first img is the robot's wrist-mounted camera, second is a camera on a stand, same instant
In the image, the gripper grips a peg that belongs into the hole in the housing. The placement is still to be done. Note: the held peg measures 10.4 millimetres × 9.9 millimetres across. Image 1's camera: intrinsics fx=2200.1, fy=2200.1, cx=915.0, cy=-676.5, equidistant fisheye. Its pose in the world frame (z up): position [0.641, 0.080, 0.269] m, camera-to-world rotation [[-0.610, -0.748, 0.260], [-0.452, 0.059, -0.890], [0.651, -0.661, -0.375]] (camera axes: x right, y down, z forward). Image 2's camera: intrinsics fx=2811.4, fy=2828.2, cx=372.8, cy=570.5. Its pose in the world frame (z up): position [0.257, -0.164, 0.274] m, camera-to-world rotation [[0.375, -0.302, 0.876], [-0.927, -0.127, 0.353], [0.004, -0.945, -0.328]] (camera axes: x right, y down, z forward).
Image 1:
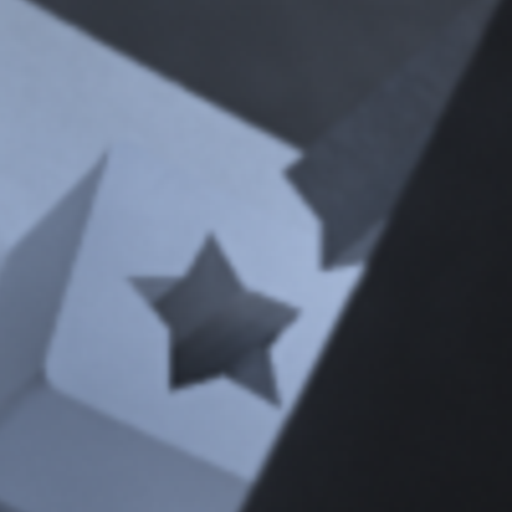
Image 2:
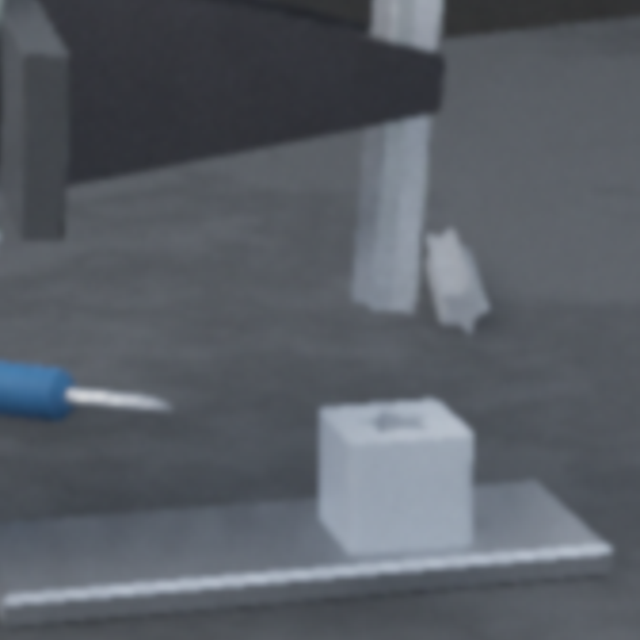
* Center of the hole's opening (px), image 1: (218, 323)
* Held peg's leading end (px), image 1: (359, 219)
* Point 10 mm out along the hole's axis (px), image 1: (292, 263)
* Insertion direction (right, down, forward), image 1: [-0.65, 0.66, 0.37]
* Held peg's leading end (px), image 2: (386, 304)
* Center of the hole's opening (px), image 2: (394, 422)
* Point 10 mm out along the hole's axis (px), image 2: (395, 360)
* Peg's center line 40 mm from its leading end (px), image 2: (407, 44)
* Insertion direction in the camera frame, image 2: [0.00, 0.94, 0.33]
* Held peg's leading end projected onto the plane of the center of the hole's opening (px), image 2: (386, 422)
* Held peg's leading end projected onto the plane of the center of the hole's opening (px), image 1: (212, 339)
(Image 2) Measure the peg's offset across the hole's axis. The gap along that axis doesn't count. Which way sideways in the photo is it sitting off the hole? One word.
left
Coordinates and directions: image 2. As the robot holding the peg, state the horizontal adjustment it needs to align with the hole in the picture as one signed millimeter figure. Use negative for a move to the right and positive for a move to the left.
-1.3 mm
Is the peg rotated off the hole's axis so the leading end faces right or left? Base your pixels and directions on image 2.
Left
